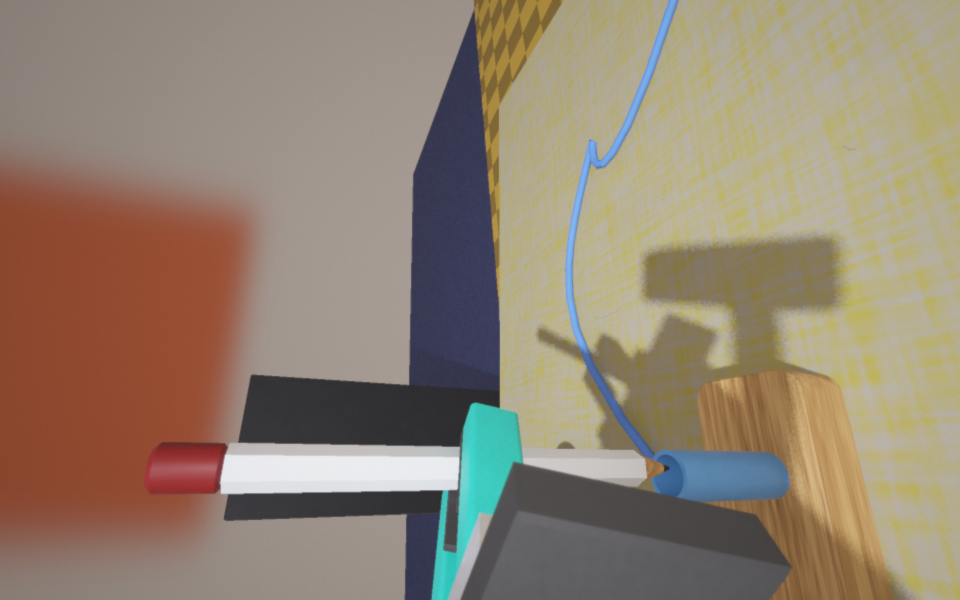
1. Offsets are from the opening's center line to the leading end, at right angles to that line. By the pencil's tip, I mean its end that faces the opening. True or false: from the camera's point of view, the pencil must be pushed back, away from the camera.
True
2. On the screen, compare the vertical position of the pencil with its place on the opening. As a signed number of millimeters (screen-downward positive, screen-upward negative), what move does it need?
+2.1 mm
